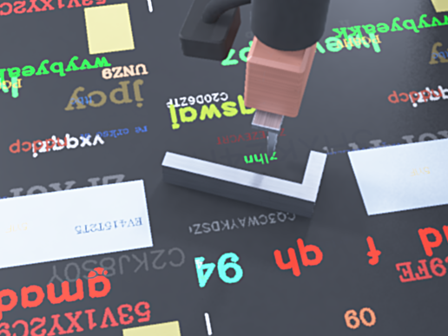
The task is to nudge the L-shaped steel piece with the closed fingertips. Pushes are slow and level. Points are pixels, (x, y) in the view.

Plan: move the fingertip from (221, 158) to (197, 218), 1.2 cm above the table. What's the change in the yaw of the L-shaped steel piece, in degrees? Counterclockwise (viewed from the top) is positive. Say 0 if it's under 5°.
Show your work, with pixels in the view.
In the view, it goes mostly down.
The center of mass is at (254, 183).
The push's line passes left of the center of mass.
Pushing down, left of the center of mass, turns it counterclockwise.
Answer: 35
